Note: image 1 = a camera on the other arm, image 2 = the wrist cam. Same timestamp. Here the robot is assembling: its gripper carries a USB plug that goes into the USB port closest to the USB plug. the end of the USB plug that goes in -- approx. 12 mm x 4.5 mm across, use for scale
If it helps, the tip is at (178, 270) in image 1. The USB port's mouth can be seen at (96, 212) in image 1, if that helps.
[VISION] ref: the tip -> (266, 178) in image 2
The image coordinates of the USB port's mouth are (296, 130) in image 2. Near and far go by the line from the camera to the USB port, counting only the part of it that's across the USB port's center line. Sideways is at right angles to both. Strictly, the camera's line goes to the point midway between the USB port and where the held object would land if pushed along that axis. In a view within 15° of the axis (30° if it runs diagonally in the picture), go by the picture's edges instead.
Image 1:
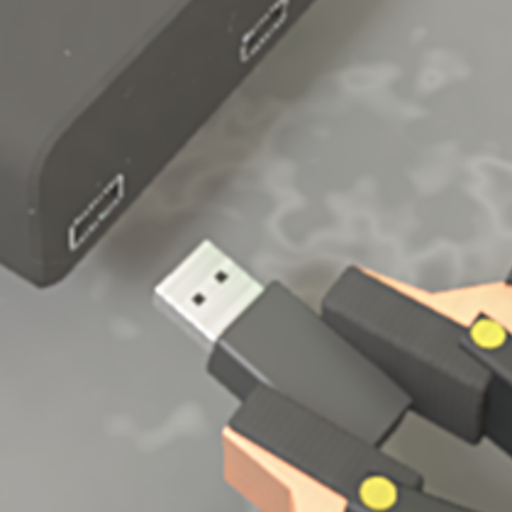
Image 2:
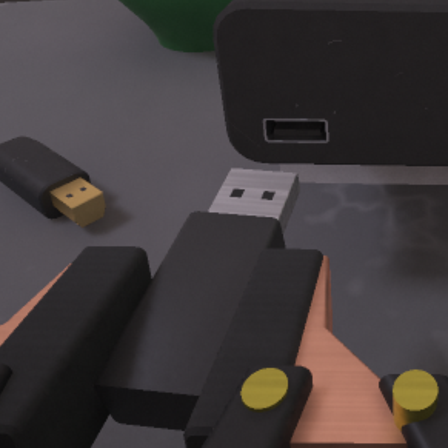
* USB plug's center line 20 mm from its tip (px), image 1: (281, 359)
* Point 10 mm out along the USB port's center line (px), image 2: (283, 158)
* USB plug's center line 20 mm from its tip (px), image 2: (220, 278)
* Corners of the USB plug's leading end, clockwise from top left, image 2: (231, 167), (298, 172), (301, 190), (235, 185)
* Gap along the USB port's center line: 16.6 mm
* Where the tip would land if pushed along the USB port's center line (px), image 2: (289, 130)
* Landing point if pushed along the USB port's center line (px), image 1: (91, 217)
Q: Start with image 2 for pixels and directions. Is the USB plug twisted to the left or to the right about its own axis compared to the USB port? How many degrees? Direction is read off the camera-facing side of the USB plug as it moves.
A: 0°
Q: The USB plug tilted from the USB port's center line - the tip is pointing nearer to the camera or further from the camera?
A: Nearer
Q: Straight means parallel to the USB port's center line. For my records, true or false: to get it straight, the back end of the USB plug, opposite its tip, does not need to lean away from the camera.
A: True
